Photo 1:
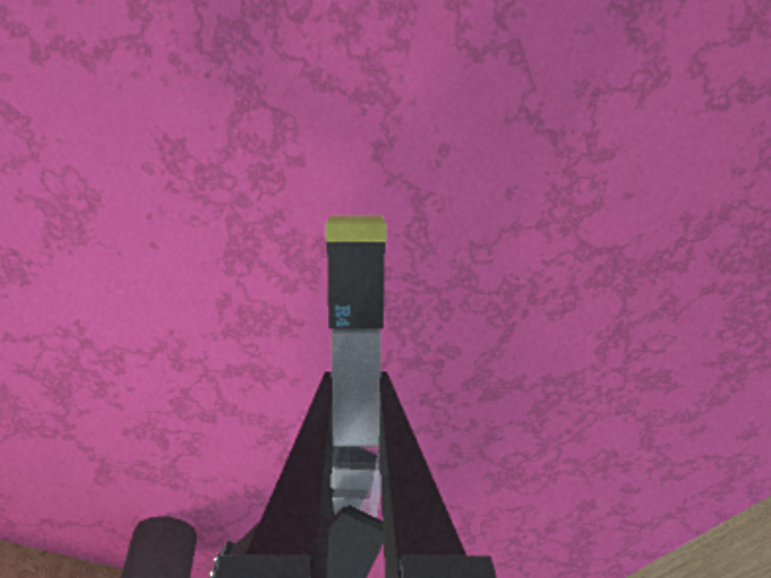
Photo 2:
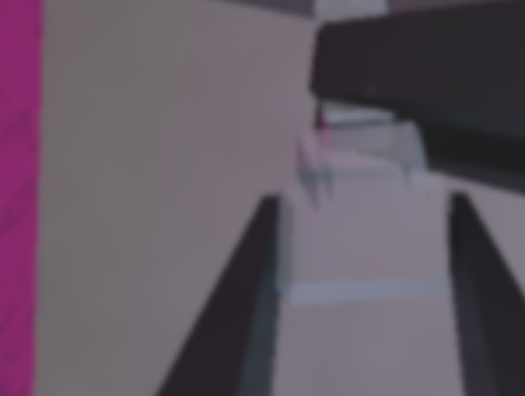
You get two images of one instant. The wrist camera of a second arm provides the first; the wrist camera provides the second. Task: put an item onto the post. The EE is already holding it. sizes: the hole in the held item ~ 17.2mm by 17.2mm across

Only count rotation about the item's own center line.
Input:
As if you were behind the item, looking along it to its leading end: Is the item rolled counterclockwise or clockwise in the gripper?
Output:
Counterclockwise
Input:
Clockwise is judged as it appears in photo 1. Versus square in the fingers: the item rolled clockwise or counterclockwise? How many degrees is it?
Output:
9 degrees clockwise
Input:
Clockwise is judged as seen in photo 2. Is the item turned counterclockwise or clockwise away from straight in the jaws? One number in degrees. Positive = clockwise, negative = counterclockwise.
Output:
-9
